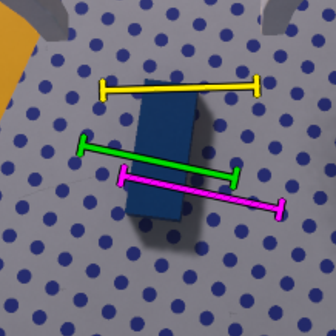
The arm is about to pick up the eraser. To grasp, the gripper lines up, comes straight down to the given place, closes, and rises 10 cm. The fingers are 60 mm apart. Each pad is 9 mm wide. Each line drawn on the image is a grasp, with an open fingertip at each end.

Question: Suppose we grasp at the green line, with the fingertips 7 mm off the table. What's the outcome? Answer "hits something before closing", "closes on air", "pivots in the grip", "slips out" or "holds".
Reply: holds
